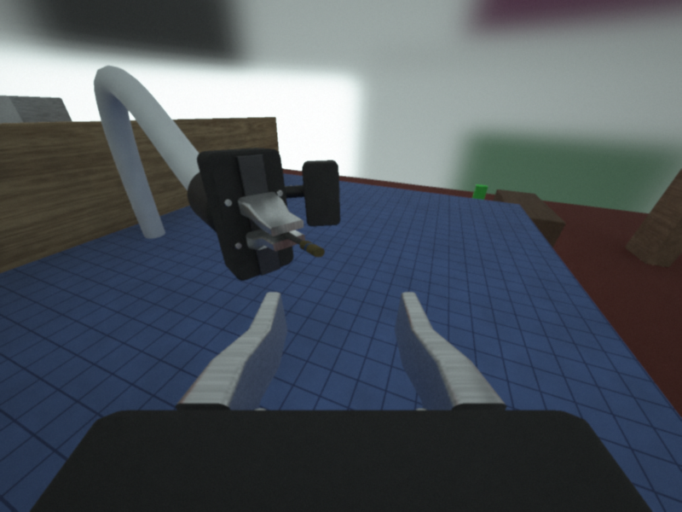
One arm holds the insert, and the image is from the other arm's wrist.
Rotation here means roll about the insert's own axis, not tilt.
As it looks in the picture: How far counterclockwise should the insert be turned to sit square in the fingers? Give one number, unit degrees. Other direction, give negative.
+19
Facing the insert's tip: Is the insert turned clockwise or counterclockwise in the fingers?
clockwise
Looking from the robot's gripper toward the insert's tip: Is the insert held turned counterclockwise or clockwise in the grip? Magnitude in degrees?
19° counterclockwise
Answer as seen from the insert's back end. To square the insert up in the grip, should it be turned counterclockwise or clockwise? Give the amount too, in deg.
19° clockwise
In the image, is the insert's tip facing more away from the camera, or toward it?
toward
